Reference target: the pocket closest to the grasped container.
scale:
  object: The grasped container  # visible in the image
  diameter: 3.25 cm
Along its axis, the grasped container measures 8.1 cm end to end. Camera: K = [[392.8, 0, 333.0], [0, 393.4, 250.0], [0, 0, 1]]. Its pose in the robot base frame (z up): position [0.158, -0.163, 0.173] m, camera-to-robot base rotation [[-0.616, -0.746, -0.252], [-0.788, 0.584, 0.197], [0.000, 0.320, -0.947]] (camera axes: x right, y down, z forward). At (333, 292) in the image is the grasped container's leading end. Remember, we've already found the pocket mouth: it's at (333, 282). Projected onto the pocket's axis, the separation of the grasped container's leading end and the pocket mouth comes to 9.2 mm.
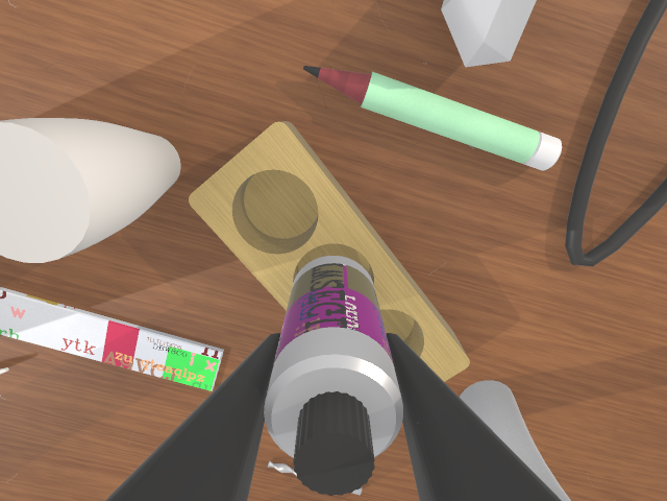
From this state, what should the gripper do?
It's lined up and straight, so push it straight in.
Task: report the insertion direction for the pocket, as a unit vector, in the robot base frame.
[0.00, 0.00, -1.00]
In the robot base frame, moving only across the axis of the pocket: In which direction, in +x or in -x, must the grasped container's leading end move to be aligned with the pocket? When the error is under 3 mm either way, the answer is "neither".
neither
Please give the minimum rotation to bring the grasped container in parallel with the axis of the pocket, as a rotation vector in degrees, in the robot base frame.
[0, 0, 0]
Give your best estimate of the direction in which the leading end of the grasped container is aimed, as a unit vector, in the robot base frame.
[0.00, 0.00, -1.00]
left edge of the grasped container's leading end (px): (297, 292)
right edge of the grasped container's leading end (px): (369, 292)
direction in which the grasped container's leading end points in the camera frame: [0.00, -0.32, 0.95]
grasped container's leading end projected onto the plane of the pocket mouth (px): (333, 283)
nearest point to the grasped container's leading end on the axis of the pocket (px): (333, 291)
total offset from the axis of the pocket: 0.5 mm
